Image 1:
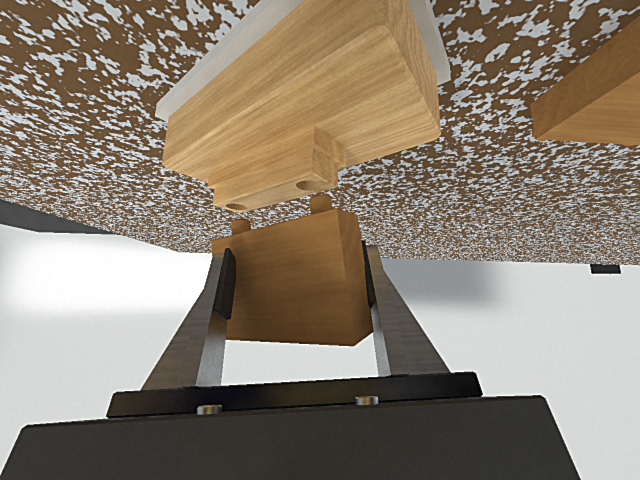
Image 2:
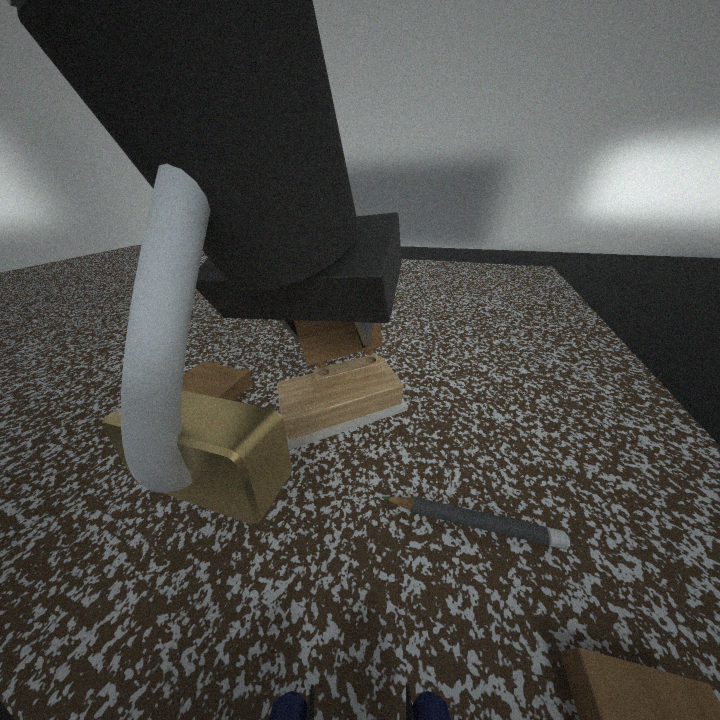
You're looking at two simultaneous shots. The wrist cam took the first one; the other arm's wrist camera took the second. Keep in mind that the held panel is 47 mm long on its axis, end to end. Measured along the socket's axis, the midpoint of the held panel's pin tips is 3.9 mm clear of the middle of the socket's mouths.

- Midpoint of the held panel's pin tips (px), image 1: [276, 210]
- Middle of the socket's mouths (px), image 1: [268, 197]
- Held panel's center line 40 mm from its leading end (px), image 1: [286, 317]
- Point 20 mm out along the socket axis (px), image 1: [265, 250]
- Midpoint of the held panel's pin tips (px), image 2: [345, 359]
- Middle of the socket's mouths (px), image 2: [347, 365]
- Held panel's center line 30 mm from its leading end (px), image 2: [338, 324]
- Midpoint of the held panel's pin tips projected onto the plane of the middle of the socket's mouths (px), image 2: [345, 363]
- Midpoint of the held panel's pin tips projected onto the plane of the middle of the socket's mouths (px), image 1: [276, 200]

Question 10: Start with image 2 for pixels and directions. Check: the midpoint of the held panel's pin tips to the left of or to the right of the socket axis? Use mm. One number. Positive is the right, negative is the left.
-1.4

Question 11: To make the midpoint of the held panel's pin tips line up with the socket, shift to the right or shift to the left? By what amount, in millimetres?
Right, 1.4 mm

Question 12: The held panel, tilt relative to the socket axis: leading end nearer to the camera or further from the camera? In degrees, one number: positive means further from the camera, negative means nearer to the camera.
-6

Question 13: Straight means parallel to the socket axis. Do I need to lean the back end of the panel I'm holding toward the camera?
Yes.

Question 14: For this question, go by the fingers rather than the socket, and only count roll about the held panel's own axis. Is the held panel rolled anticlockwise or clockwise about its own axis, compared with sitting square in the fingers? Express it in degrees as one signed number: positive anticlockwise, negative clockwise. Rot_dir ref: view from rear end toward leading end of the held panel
32

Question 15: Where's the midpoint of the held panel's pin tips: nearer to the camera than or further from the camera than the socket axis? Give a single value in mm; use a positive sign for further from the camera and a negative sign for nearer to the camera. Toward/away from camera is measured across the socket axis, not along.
3.7

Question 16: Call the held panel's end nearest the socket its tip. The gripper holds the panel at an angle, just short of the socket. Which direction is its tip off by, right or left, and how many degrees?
Right, 6 degrees

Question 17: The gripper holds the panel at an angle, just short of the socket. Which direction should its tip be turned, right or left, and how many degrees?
Left, 6 degrees

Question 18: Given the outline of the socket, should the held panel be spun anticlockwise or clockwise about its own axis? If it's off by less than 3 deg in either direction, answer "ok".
Anticlockwise

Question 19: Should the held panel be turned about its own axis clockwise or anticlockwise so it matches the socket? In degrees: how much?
Anticlockwise, 5 deg

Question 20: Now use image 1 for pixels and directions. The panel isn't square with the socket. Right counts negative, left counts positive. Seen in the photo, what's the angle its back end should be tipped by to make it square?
8°

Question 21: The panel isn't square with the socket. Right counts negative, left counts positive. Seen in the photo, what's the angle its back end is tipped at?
-8°
